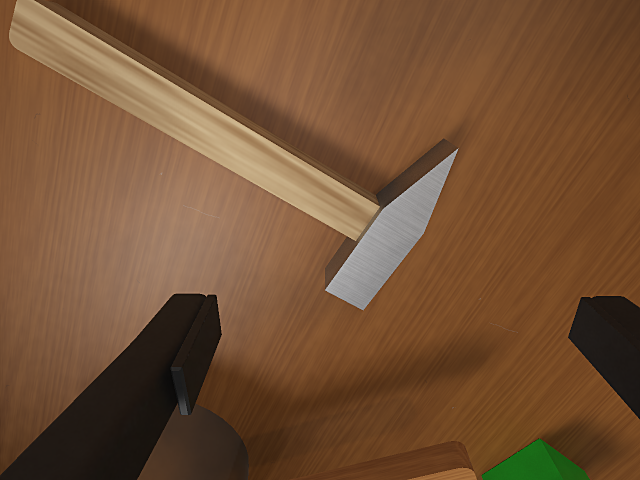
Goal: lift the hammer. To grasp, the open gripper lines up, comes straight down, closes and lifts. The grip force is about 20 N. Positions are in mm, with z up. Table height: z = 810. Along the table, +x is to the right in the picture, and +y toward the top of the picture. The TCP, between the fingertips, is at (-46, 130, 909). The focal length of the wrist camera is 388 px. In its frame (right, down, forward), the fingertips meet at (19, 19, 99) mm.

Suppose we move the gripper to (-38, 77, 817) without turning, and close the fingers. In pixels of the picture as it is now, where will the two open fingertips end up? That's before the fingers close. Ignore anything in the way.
(288, 294) and (460, 295)

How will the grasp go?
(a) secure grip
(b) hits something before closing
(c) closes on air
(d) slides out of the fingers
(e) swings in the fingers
d

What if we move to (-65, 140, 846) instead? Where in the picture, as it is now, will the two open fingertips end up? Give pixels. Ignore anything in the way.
(208, 197) and (438, 197)

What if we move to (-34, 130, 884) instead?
(277, 269) and (566, 270)
